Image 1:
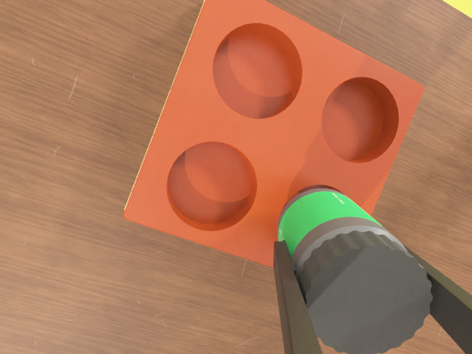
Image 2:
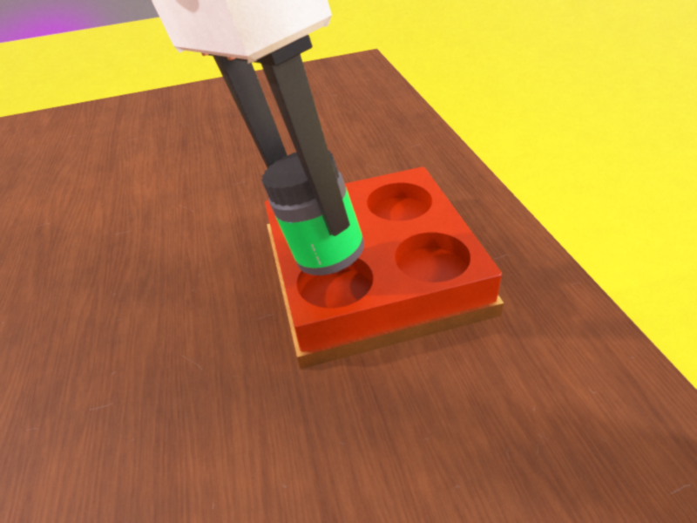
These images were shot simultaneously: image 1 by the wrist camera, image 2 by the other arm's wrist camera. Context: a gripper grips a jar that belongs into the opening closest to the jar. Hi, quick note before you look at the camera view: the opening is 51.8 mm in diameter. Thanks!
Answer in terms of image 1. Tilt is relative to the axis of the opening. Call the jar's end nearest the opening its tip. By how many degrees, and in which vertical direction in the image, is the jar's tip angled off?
6.8° up
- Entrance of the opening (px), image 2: [334, 279]

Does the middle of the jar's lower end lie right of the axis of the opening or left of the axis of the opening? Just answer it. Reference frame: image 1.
Left

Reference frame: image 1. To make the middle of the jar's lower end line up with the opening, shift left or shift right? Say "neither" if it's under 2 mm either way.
Right
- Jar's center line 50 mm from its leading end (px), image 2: [306, 190]
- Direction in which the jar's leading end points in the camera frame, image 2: [0.28, 0.76, 0.59]
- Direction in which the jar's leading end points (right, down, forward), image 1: [0.00, -0.24, 0.97]
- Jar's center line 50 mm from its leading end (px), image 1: [351, 277]
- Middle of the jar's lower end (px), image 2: [331, 253]
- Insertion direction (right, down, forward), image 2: [0.08, 0.74, 0.67]

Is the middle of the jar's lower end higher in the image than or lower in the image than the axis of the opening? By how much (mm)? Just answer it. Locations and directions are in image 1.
Higher, 4 mm

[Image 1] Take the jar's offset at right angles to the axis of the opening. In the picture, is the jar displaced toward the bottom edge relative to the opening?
No
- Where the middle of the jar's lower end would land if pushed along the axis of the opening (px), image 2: [333, 271]
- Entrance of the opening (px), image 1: [317, 226]
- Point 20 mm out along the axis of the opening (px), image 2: [331, 257]
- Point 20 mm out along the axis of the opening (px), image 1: [333, 236]
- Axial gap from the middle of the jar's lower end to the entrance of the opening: 16 mm
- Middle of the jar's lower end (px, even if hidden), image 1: [317, 227]
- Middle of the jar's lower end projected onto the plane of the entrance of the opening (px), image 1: [306, 219]
